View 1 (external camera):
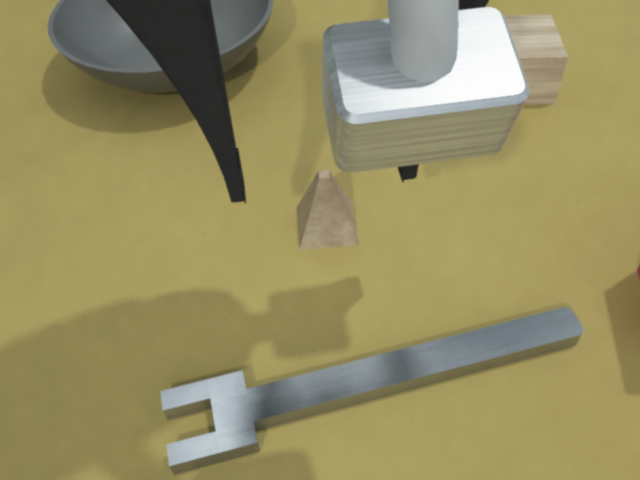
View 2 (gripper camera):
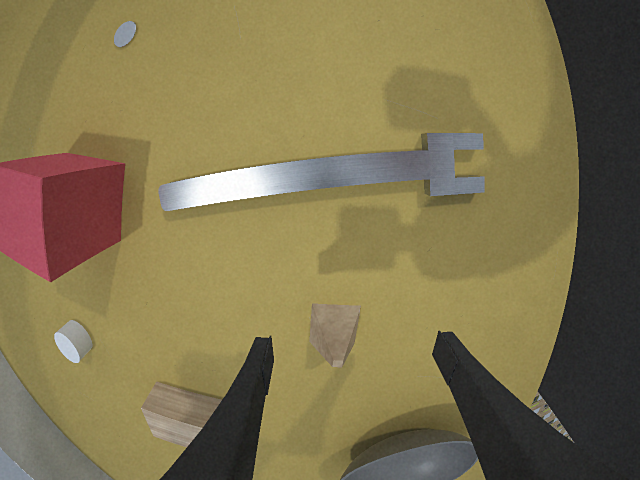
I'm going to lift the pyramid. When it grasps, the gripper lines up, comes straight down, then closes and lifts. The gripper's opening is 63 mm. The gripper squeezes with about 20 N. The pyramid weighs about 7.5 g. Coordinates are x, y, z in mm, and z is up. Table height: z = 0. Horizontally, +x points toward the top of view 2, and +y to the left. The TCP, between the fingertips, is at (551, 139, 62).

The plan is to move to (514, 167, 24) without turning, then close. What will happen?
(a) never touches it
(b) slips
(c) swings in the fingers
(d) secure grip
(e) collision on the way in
d

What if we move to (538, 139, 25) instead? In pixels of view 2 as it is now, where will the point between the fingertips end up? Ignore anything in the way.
(346, 320)

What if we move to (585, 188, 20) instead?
(244, 228)

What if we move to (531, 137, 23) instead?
(350, 329)

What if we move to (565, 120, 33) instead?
(393, 279)

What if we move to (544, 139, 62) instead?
(355, 360)

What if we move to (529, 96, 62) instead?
(448, 375)

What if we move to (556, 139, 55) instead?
(355, 327)
